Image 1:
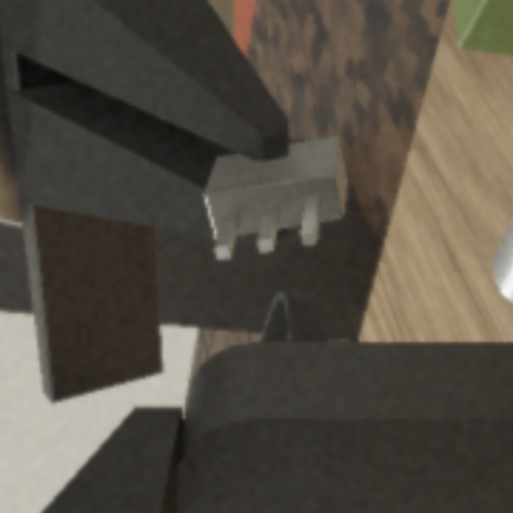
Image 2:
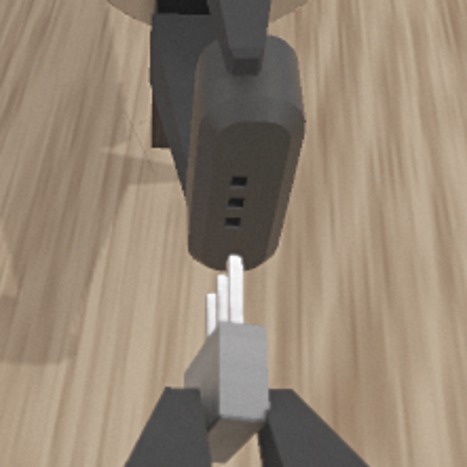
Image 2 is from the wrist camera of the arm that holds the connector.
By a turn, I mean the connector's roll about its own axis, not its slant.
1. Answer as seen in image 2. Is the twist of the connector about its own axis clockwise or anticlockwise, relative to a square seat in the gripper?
Clockwise

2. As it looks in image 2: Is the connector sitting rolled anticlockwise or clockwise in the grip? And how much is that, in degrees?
Clockwise, 12°

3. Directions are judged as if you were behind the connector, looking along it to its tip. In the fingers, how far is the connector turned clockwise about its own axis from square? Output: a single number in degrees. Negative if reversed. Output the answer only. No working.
12

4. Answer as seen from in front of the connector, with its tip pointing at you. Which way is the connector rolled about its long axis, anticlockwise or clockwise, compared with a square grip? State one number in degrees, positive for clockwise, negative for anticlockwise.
-12
